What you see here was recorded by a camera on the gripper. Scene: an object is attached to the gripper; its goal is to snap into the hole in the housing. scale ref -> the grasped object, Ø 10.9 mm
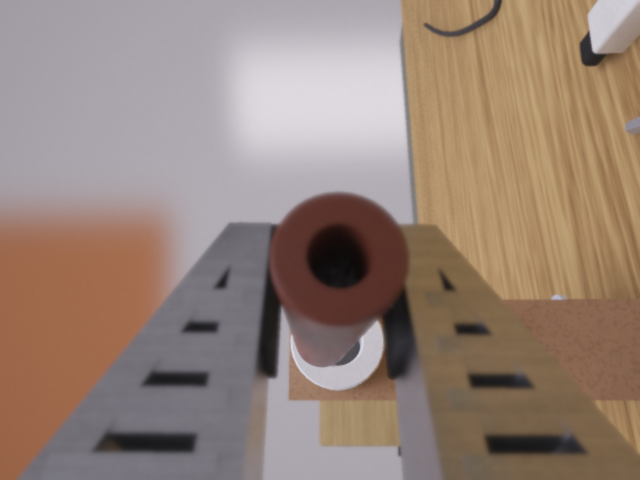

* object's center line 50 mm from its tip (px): [331, 293]
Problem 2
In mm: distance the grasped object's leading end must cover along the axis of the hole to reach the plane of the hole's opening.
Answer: Unclear from nearly end-on: about 11 to 25 mm. A look from the side would help.
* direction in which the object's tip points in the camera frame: [-0.02, 0.29, 0.96]
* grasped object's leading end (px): [322, 339]
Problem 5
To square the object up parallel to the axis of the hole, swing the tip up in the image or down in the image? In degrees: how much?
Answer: 0°
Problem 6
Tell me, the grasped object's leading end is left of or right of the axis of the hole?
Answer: left
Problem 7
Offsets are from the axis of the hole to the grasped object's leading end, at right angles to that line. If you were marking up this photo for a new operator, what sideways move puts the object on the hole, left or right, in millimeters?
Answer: Right, 3.0 mm
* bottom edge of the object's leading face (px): [322, 367]
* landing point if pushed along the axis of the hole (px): [325, 348]
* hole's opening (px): [337, 340]
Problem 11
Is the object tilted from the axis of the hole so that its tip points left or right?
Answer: left
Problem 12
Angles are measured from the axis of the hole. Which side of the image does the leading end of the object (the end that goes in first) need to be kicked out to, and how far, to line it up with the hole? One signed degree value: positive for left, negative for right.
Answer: -3°
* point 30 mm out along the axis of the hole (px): [336, 324]
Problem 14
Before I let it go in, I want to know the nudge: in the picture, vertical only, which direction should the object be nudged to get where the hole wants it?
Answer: Up
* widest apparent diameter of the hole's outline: 49 px
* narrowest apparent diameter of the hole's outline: 48 px
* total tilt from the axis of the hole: 3°
